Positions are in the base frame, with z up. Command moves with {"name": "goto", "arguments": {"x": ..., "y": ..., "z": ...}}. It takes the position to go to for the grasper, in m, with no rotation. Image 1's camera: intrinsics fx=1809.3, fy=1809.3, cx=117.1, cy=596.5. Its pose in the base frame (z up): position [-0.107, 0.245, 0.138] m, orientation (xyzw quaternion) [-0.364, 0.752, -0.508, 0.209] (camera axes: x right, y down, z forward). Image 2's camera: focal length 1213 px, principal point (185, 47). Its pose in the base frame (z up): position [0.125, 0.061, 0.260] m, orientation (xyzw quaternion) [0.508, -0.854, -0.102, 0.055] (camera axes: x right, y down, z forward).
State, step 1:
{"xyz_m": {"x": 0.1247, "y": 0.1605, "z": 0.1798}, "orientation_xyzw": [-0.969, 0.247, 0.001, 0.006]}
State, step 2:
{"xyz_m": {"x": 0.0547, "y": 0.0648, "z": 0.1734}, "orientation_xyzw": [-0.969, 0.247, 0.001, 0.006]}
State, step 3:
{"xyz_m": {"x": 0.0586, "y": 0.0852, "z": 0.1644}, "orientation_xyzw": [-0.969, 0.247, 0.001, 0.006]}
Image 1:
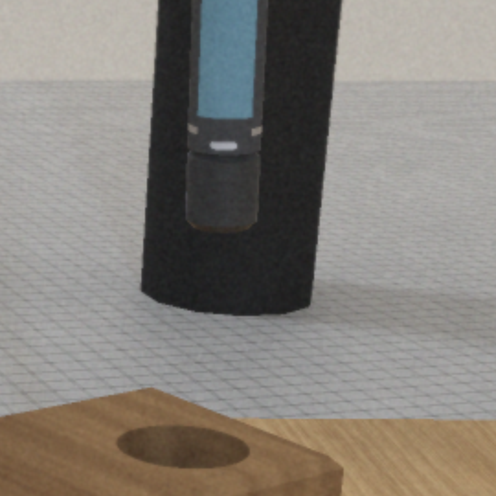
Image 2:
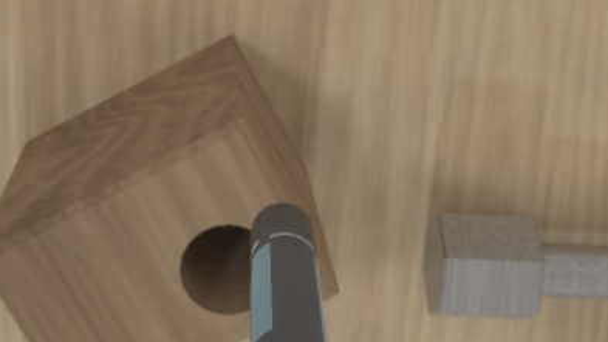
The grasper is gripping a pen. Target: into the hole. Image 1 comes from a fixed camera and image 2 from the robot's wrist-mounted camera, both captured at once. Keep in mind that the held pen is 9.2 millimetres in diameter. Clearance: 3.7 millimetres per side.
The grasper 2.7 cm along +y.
{"name": "goto", "arguments": {"x": 0.0586, "y": 0.1122, "z": 0.1644}}
